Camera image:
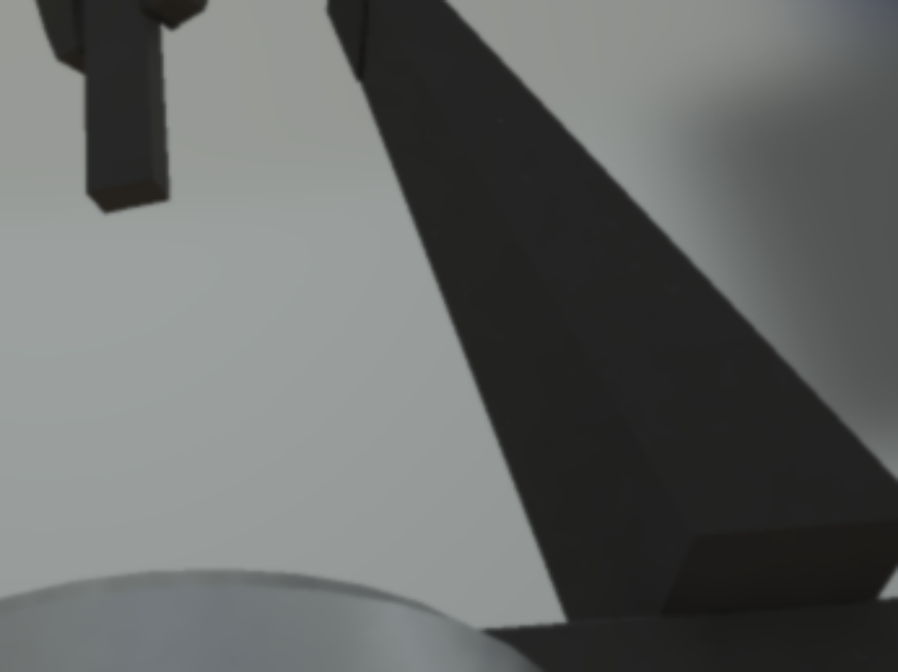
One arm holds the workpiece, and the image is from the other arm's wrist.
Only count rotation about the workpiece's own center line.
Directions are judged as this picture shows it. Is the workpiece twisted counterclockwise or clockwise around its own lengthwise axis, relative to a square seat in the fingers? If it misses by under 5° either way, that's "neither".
clockwise
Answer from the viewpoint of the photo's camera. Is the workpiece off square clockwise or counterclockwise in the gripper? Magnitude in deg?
clockwise, 22°
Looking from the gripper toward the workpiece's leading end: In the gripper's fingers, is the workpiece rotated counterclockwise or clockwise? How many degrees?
counterclockwise, 22°
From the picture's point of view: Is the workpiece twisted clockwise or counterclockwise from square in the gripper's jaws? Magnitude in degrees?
clockwise, 22°
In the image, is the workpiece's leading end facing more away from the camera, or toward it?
toward
